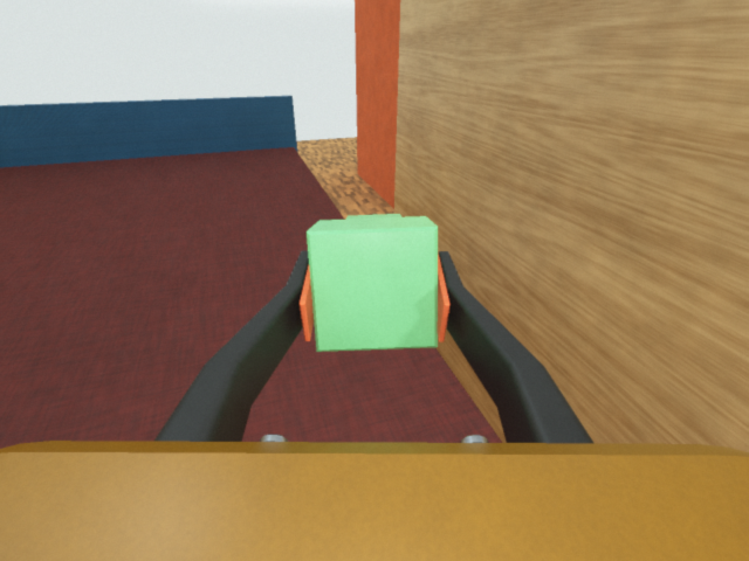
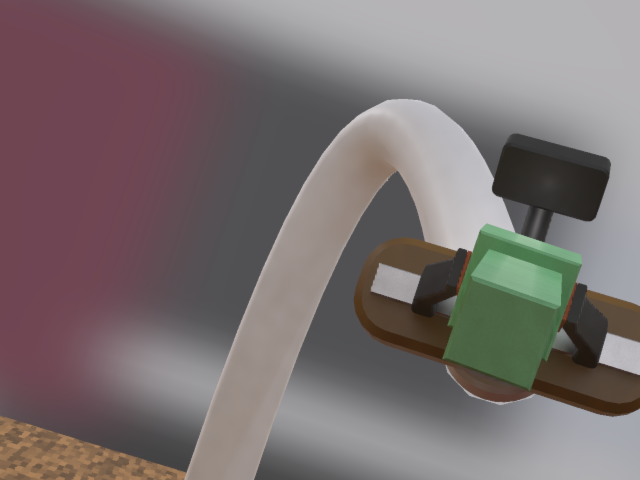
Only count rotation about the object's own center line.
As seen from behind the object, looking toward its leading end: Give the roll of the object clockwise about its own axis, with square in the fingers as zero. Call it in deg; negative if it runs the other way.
-2.5
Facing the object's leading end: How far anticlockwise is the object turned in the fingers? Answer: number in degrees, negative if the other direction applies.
-2.5
